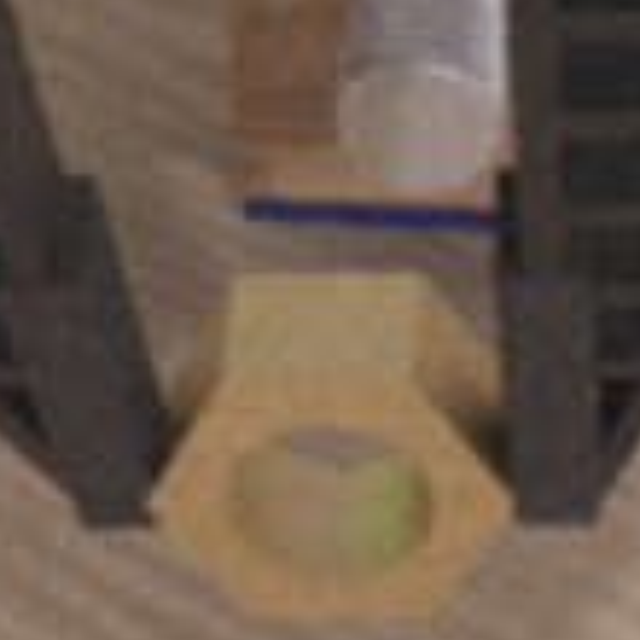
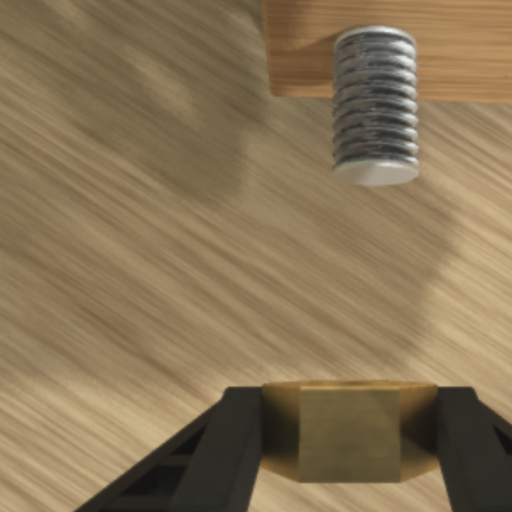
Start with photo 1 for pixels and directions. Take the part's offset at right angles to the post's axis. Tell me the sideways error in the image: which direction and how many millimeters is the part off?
Left, 4.6 mm
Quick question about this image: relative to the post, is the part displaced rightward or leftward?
It's displaced leftward.
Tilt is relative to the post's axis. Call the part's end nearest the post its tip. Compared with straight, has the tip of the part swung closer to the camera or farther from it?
farther
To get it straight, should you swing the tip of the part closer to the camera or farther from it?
closer
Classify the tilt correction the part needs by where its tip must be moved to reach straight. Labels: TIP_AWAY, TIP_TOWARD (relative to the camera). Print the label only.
TIP_TOWARD
